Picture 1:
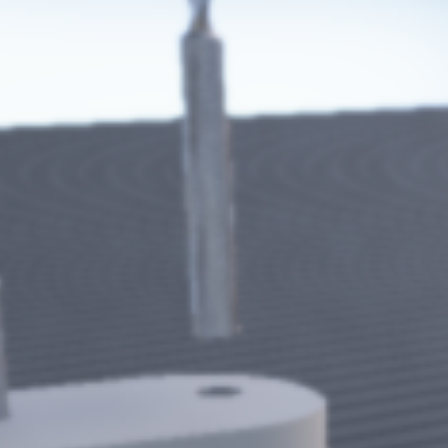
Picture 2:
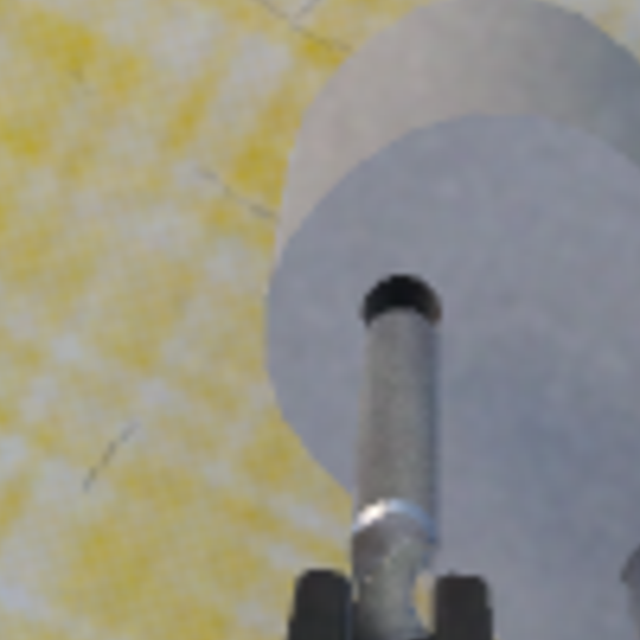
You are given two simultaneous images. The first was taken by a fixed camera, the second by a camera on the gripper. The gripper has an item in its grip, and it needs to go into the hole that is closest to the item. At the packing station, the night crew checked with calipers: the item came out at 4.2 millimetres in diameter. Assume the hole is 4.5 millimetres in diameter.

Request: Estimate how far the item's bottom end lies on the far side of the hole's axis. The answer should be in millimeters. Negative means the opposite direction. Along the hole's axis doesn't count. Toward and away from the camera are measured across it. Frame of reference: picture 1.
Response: 0

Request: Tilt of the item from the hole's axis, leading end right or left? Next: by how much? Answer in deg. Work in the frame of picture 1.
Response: 0°

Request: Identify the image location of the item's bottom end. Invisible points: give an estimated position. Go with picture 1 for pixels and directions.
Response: x=216, y=337

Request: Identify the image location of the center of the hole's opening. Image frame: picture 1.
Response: x=218, y=391

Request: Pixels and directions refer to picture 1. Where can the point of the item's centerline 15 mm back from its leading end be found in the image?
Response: x=208, y=179

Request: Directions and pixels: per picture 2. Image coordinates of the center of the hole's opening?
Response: x=401, y=312

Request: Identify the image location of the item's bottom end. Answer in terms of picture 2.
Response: x=400, y=342

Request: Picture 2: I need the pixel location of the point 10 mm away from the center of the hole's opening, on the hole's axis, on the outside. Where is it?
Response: x=398, y=373

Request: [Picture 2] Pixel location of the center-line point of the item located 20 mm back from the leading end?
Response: x=396, y=477

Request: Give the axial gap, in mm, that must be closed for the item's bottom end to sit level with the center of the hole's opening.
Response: 5 mm

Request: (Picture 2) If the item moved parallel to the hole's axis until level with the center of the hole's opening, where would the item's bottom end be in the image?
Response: x=402, y=311

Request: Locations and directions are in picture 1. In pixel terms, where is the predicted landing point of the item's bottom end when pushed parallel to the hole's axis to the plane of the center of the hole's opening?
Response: x=219, y=392
